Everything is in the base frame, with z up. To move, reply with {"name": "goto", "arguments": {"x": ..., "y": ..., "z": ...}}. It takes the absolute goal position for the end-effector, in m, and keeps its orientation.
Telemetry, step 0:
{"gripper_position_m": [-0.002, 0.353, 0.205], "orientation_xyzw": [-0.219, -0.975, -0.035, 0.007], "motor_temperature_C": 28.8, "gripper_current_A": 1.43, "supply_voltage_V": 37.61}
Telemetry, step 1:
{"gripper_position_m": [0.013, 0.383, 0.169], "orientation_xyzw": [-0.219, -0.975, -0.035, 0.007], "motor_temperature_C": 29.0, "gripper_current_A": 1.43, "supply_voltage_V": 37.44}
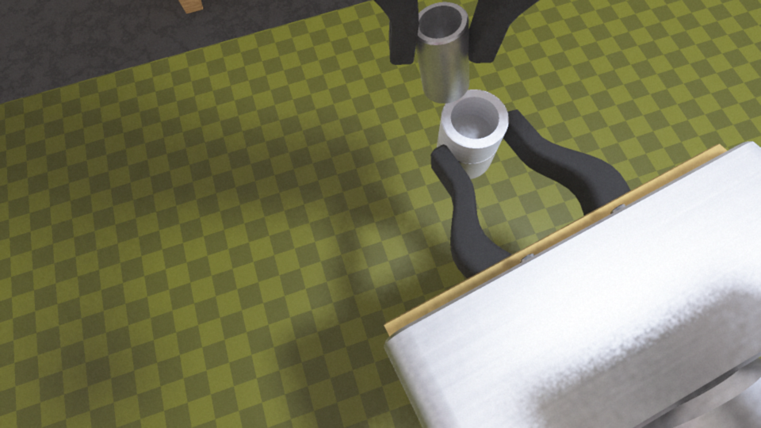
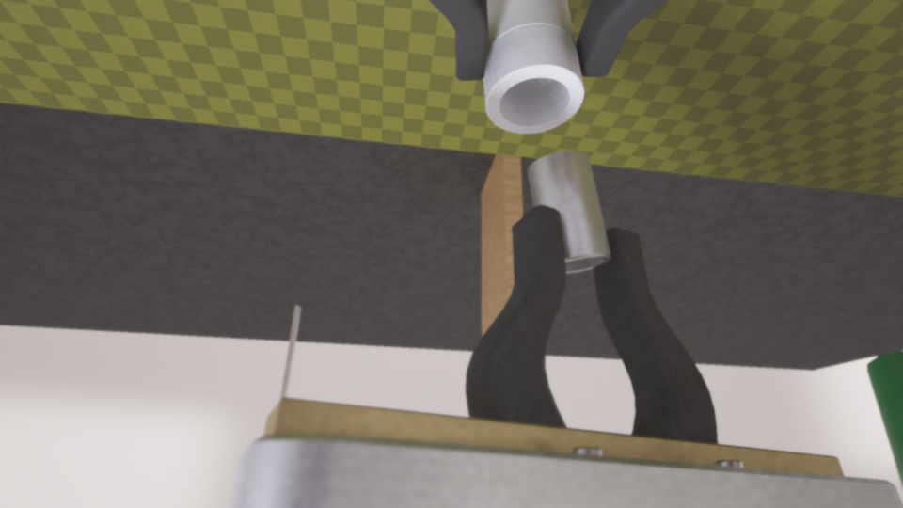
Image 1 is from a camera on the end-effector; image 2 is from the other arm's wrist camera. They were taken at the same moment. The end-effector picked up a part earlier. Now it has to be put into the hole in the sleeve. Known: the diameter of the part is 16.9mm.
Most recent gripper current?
1.43 A
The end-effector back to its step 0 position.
{"name": "goto", "arguments": {"x": -0.002, "y": 0.353, "z": 0.205}}
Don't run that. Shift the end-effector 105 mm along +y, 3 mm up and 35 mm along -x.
{"name": "goto", "arguments": {"x": -0.022, "y": 0.488, "z": 0.172}}
